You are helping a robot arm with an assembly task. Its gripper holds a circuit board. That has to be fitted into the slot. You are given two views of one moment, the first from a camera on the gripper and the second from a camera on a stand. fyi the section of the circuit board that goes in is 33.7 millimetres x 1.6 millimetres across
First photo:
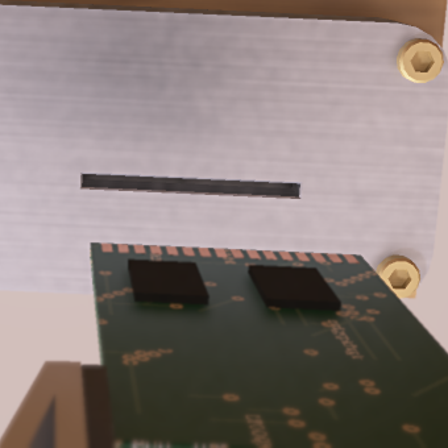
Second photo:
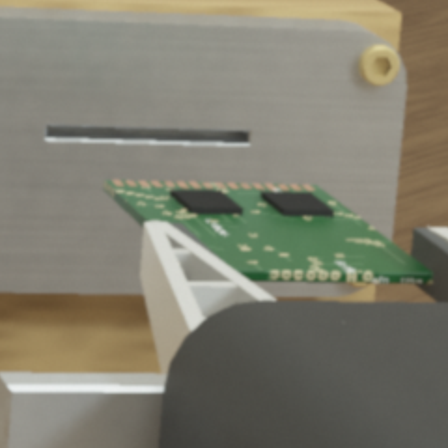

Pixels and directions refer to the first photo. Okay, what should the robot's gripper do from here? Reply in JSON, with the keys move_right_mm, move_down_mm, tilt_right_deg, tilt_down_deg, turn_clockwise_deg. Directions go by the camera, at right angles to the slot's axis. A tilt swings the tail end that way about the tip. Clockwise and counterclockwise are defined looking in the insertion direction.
{"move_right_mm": 0.2, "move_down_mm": 0.0, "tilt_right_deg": 0, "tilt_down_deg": 0, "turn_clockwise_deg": 0}
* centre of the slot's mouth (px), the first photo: (191, 185)
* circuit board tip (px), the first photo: (224, 254)
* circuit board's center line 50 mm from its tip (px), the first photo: (310, 426)
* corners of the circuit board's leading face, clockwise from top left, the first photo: (90, 241), (360, 254), (359, 266), (89, 254)
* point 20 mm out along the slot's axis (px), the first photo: (207, 217)
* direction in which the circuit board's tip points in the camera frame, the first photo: [0.01, -0.18, 0.98]
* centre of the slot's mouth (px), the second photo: (149, 135)
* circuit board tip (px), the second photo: (210, 187)
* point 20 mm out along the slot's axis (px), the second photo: (179, 161)
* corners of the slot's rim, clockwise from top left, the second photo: (47, 125), (250, 131), (249, 144), (46, 138)
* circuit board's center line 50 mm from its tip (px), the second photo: (304, 266)
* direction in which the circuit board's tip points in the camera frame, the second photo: [-0.27, -0.24, 0.93]
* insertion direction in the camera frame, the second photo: [-0.26, -0.24, 0.93]
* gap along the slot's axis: 38.3 mm
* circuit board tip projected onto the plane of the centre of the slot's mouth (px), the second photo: (150, 135)
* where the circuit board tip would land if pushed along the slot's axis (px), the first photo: (189, 185)
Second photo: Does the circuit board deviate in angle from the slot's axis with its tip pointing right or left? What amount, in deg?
0°
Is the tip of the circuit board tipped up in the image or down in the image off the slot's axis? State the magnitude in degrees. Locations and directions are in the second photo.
0°
